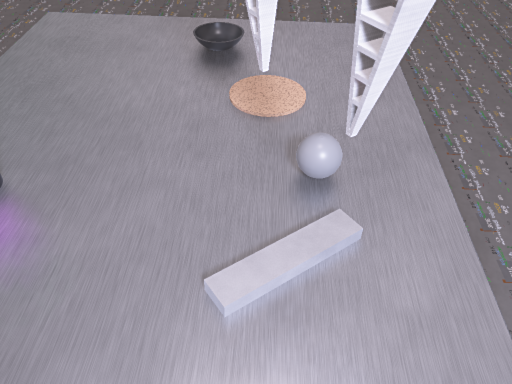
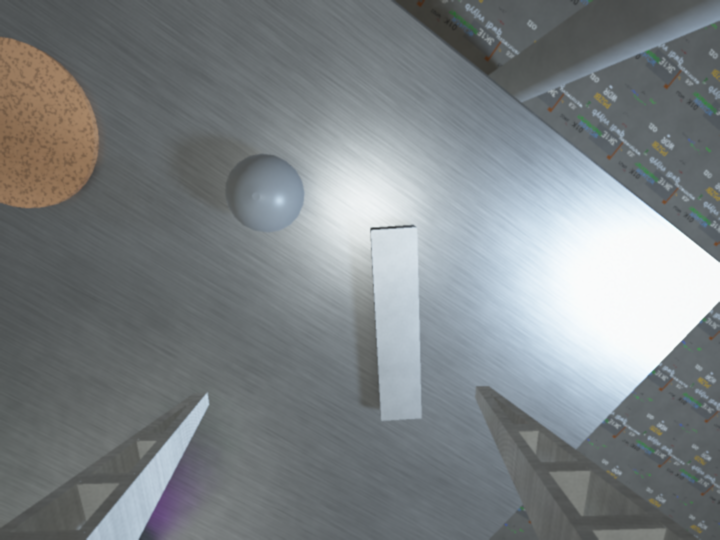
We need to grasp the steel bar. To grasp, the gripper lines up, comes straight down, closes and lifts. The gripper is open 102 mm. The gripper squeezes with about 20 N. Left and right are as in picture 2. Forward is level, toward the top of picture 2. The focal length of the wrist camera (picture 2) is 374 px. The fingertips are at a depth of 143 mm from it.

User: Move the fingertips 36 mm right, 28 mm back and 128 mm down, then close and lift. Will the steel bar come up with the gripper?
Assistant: Yes.

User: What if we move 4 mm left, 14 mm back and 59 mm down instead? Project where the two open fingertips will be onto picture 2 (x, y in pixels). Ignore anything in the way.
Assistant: (244, 357) and (432, 352)

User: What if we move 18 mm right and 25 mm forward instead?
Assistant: (251, 337) and (530, 331)

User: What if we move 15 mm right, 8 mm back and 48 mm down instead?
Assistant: (275, 357) and (474, 352)

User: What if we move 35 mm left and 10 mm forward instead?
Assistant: (111, 375) and (385, 368)

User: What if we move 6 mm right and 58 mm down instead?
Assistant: (260, 334) and (451, 329)

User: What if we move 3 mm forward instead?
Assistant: (207, 392) and (475, 385)

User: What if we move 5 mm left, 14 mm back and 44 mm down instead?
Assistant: (234, 372) and (436, 368)
